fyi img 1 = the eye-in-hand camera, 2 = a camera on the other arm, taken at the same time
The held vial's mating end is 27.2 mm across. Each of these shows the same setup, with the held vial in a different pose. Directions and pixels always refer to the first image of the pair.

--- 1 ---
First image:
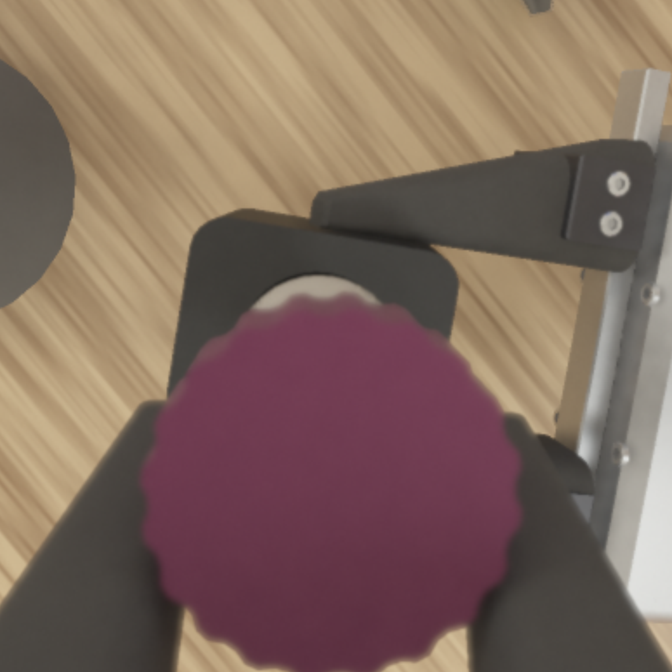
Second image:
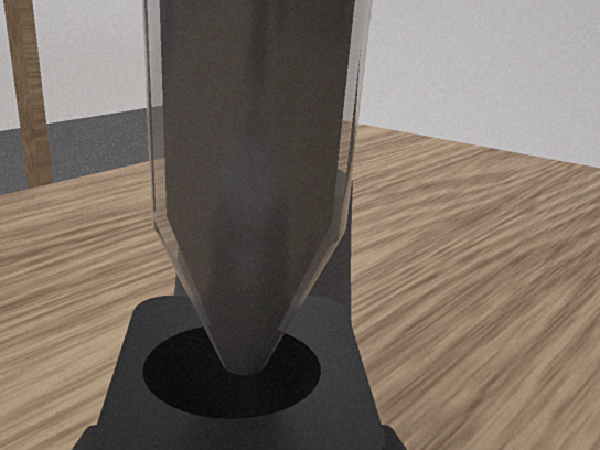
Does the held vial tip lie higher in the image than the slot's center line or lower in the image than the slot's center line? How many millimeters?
1.9 mm higher
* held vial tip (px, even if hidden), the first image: [316, 338]
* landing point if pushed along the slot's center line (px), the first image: [316, 338]
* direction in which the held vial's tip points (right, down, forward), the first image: [-0.05, -0.06, 1.00]

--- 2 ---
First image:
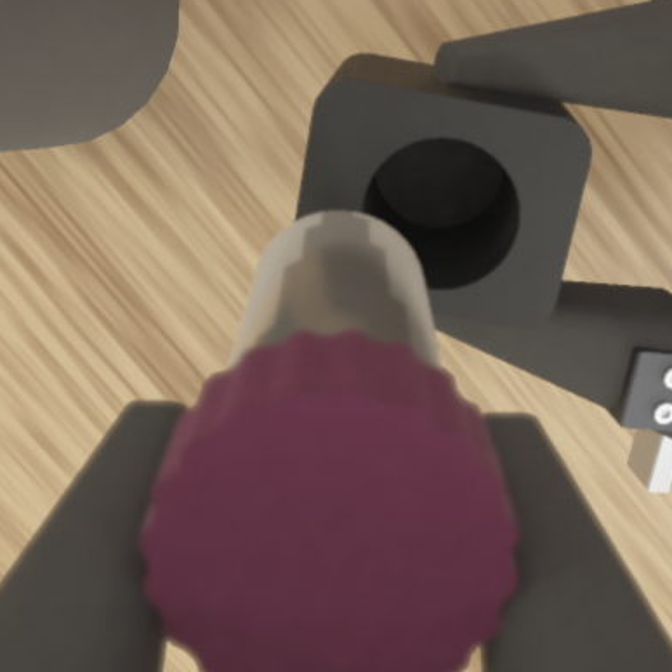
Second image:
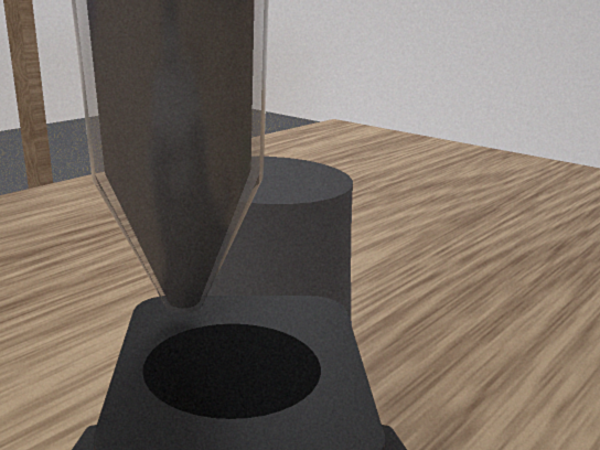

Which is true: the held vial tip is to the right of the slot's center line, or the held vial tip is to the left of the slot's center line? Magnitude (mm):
17.0 mm left

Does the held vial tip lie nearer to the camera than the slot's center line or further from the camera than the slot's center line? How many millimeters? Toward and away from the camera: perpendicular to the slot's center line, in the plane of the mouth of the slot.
8.1 mm further
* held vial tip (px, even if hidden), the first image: [340, 249]
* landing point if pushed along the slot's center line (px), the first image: [341, 244]
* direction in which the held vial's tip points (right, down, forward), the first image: [-0.01, -0.29, 0.96]

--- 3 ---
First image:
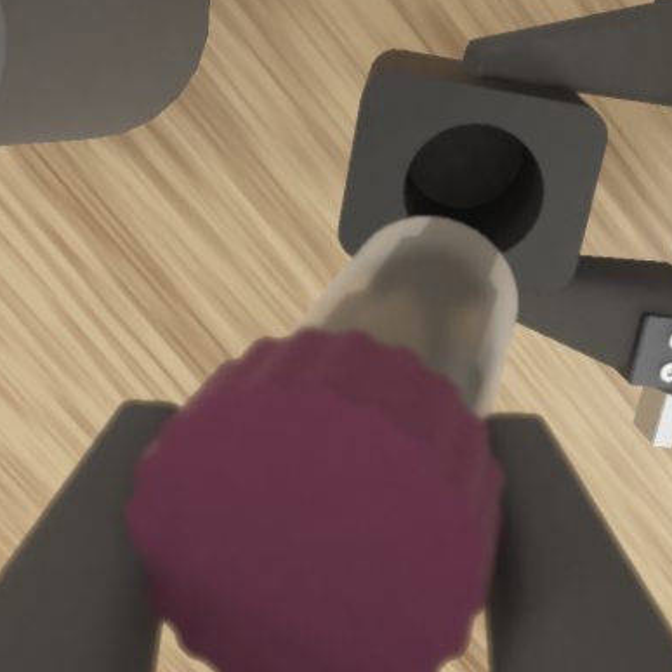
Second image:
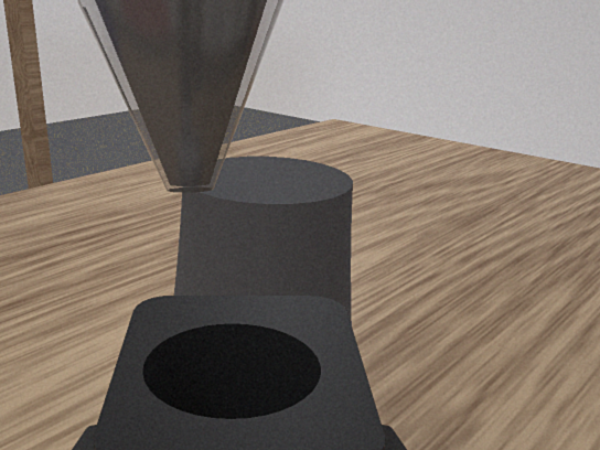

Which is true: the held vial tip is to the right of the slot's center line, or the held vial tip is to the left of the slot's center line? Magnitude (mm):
5.0 mm left

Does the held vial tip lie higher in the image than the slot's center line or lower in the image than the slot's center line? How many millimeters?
5.2 mm lower
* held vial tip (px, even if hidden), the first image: [452, 257]
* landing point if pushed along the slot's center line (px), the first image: [447, 217]
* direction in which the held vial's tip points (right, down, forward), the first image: [0.23, -0.27, 0.93]
